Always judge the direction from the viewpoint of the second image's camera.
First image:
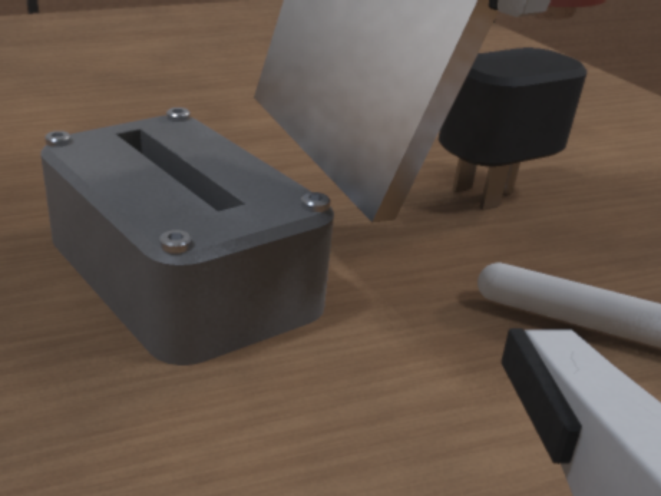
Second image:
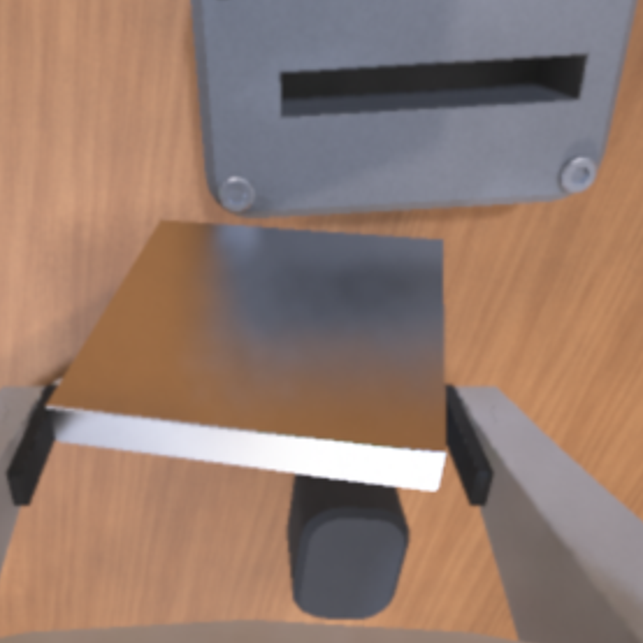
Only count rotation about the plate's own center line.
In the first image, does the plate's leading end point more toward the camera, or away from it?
away
